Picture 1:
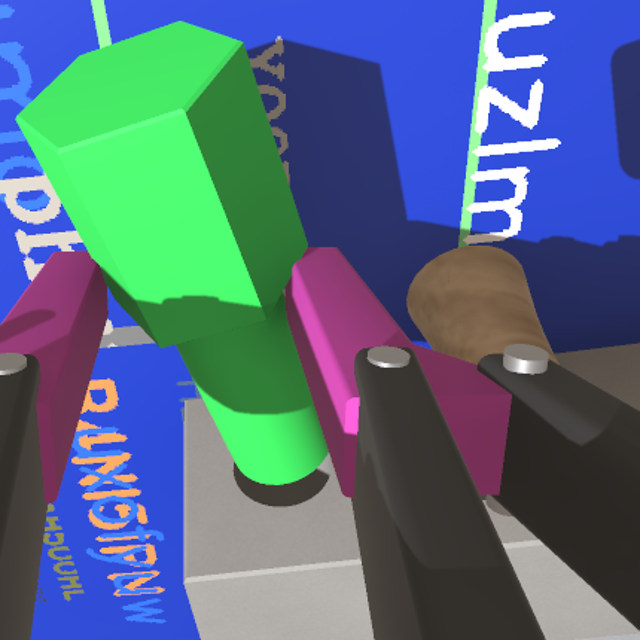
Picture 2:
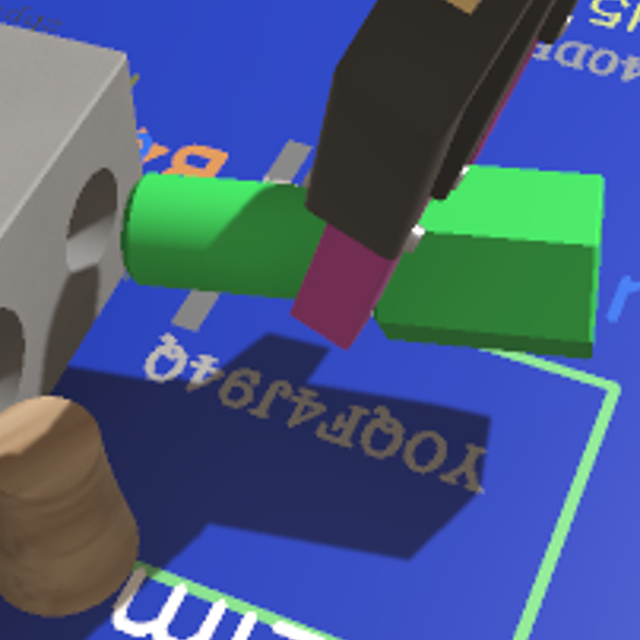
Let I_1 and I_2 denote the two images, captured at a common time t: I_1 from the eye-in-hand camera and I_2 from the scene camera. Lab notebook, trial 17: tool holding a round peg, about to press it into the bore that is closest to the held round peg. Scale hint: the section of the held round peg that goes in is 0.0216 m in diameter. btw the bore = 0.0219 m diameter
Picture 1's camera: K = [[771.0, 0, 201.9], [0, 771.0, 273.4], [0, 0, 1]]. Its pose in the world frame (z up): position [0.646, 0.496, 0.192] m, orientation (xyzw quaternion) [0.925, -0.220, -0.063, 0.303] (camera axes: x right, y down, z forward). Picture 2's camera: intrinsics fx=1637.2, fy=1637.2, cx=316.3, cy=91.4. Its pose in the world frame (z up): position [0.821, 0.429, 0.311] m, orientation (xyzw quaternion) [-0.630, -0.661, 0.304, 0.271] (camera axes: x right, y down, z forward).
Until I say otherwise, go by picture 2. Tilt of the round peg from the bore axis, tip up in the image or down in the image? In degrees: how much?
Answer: 10° down
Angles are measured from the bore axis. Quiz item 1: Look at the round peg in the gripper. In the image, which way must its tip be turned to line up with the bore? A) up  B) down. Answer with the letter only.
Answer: A
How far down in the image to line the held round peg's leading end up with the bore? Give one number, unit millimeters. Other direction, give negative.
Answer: 1
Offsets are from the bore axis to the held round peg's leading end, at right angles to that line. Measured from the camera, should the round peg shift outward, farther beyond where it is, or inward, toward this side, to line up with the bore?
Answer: Outward
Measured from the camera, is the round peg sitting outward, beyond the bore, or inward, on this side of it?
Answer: Inward
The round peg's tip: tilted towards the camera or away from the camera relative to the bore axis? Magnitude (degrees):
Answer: 4° towards
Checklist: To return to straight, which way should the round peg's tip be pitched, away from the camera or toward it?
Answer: The tip should be pitched 4° away from the camera.
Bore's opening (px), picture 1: x=281, y=465
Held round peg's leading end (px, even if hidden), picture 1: x=284, y=445
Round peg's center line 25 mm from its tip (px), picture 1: x=250, y=368
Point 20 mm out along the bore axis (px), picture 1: x=272, y=402
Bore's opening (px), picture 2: x=92, y=222
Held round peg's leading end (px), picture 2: x=135, y=227
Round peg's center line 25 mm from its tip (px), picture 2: x=261, y=238
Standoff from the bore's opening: 10 mm
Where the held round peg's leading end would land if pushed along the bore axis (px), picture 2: x=87, y=215
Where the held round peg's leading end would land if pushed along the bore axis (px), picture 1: x=288, y=476
